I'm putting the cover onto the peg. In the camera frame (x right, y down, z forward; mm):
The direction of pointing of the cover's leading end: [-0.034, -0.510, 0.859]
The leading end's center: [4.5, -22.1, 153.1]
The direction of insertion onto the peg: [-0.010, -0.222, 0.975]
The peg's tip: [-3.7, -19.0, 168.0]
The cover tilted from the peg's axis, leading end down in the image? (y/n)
no
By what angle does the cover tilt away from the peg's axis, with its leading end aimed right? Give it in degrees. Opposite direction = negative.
-1.4
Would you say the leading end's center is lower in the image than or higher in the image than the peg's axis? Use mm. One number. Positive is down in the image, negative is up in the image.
-6.4
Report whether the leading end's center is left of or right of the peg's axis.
right
